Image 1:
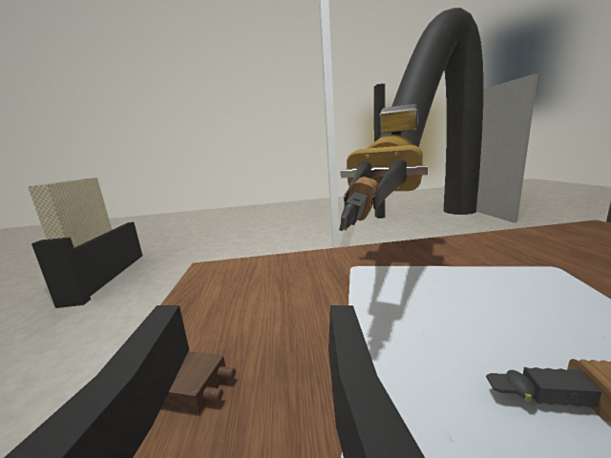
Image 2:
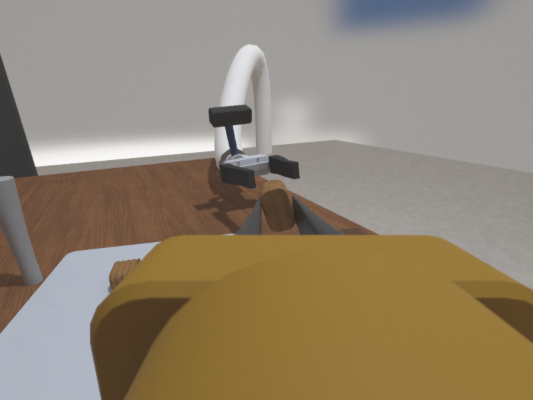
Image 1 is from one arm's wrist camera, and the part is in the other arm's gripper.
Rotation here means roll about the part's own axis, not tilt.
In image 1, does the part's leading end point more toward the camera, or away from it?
Toward

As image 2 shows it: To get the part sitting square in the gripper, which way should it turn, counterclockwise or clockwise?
Clockwise
